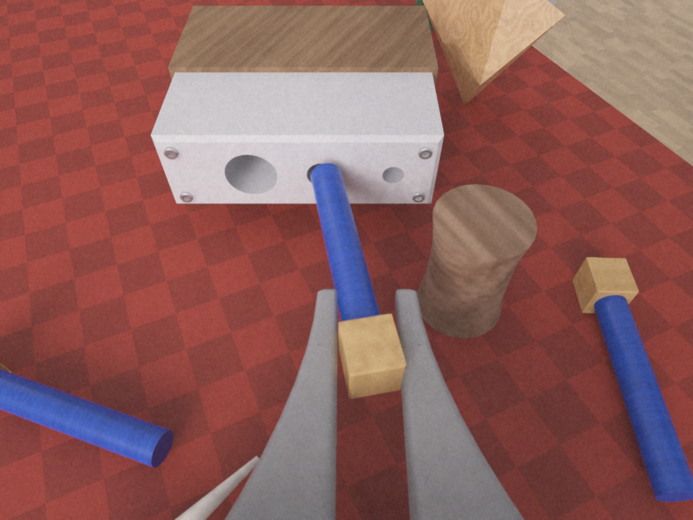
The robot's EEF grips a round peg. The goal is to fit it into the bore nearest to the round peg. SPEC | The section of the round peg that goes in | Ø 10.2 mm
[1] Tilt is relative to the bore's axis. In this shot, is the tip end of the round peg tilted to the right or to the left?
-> It's tilted to the left.

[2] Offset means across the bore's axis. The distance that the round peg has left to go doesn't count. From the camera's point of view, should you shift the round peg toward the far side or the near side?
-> The far side

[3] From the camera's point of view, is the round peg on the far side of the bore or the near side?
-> The near side

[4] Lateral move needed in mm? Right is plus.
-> -1.3 mm

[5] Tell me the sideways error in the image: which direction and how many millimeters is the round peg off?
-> Right, 1.3 mm
